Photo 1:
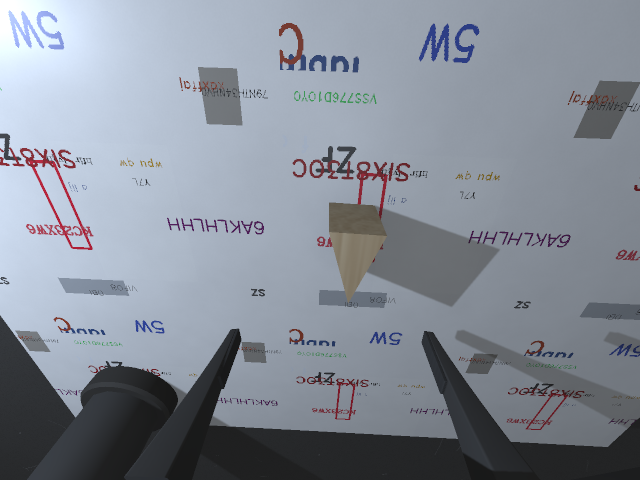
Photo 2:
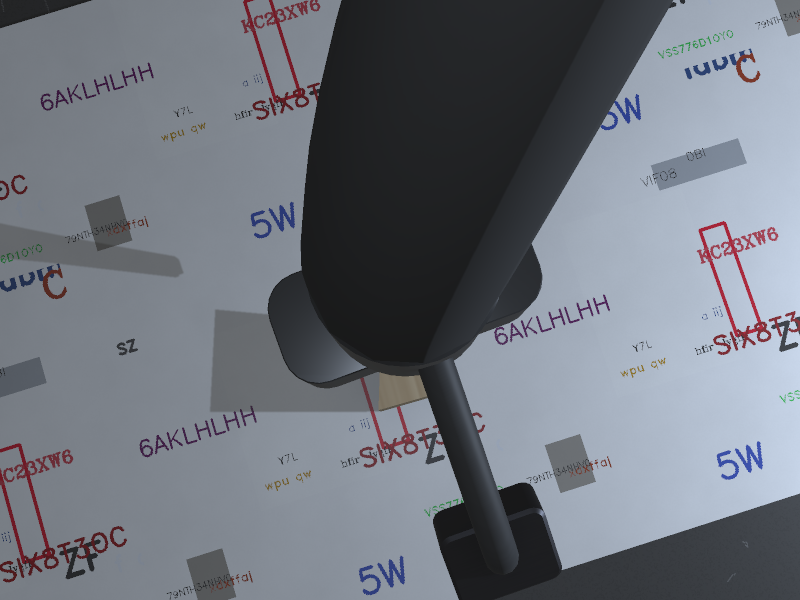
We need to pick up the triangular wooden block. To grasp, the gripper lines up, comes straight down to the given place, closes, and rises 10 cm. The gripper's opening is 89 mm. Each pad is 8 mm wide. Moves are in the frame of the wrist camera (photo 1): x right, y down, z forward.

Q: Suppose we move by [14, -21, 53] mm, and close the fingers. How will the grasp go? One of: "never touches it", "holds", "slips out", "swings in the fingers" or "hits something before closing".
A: holds

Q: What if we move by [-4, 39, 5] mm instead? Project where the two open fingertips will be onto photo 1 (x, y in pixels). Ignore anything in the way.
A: [235, 406] and [411, 410]

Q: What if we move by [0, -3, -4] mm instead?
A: [238, 331] and [425, 333]
